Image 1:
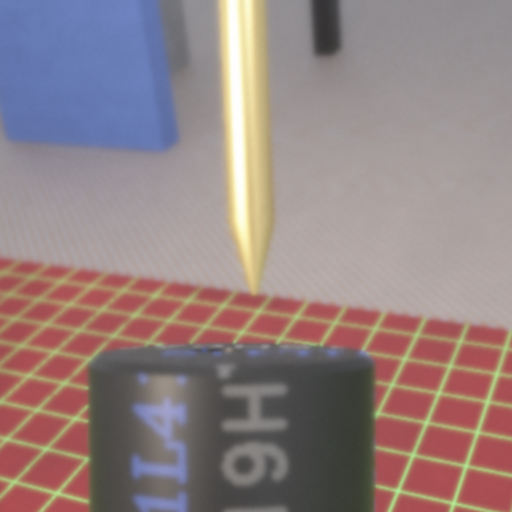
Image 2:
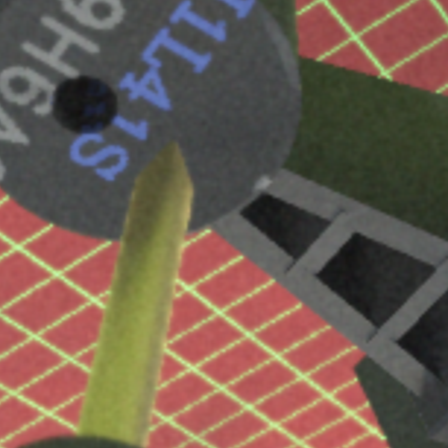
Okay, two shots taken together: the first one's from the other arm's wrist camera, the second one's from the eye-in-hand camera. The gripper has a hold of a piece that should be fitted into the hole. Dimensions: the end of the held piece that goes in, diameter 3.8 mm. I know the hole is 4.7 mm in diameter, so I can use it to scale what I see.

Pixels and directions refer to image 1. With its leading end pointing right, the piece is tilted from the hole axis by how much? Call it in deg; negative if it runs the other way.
2
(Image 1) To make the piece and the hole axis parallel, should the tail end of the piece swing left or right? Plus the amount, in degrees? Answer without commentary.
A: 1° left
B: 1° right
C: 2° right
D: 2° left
C
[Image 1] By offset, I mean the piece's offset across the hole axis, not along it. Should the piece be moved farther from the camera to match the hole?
Yes
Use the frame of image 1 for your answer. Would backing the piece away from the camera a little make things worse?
No
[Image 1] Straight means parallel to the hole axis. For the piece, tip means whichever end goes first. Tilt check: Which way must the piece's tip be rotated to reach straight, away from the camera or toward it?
The tip must be rotated 4° away from the camera.
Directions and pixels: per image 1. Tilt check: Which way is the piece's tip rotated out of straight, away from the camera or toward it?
The tip is rotated 4° toward the camera.
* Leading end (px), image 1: (254, 294)
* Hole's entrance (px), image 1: (217, 349)
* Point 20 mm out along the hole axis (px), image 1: (216, 118)
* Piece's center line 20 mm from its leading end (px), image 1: (244, 48)
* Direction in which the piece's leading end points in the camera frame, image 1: [0.04, 1.00, -0.02]
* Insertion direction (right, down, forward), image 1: [0.00, 1.00, 0.04]
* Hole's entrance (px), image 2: (84, 105)
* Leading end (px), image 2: (173, 143)
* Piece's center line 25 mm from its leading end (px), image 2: (124, 376)
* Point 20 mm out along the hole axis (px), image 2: (60, 272)
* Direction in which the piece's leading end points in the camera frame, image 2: [0.15, -0.53, 0.83]
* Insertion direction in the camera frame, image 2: [0.08, -0.54, 0.84]
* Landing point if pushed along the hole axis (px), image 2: (175, 107)
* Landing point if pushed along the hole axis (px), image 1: (254, 355)
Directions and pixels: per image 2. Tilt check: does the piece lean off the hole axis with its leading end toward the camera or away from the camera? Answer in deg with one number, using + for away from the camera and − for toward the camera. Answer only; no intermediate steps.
0
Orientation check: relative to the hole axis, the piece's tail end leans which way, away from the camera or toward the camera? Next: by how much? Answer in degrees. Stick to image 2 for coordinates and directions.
0°
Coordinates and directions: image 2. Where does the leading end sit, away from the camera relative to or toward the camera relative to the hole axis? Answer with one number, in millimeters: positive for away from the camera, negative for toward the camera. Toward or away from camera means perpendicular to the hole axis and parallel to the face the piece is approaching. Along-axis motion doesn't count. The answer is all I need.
-0.6
